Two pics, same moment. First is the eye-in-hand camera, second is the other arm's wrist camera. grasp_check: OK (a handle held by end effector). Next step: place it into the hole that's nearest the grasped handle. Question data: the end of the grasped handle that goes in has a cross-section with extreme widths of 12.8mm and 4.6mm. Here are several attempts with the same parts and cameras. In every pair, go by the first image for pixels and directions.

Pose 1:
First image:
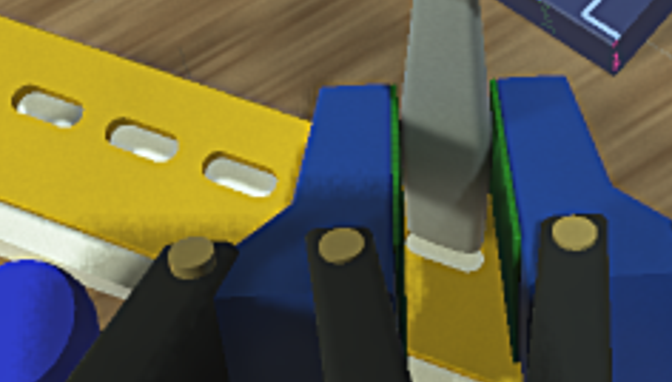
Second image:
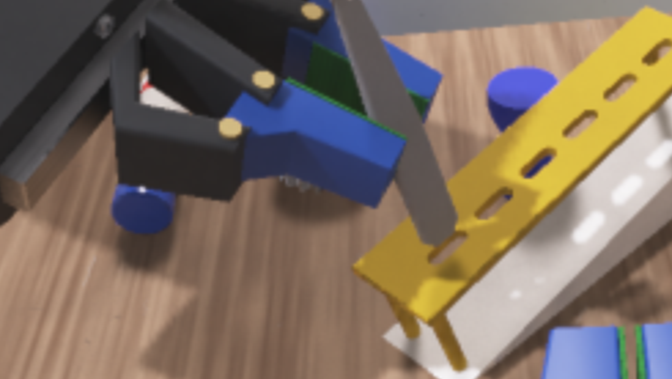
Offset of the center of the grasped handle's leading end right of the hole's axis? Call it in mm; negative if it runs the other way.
0
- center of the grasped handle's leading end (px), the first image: (445,238)
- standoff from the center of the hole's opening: 4 mm

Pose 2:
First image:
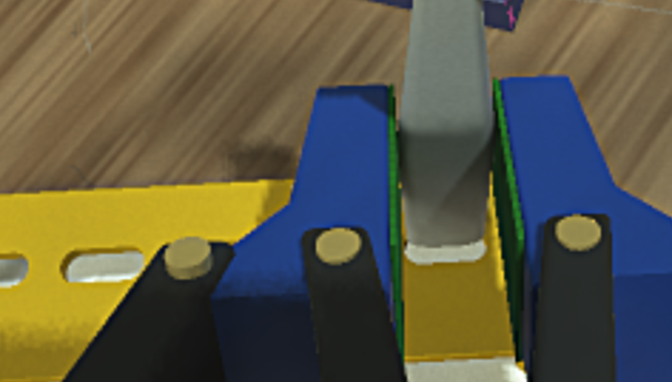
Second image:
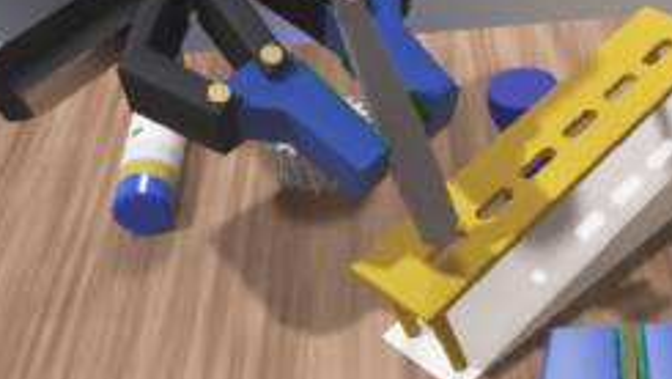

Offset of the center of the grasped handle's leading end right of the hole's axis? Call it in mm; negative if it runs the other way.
0
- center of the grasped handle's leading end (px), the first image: (445,238)
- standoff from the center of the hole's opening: 4 mm

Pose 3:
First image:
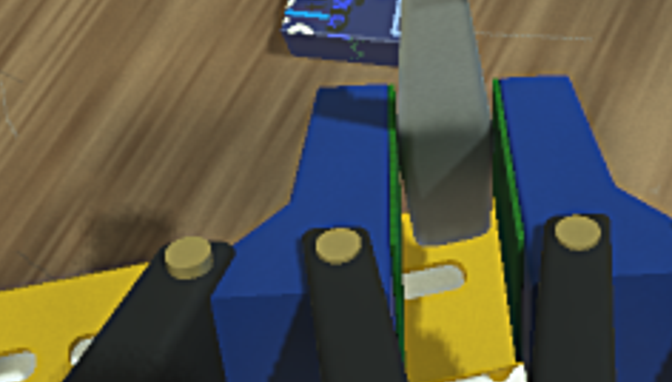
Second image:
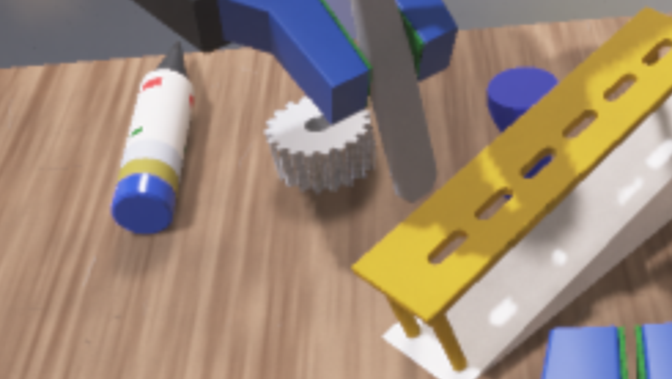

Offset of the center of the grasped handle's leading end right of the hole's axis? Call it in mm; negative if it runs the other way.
1
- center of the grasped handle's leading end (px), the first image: (452,234)
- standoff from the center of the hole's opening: 24 mm
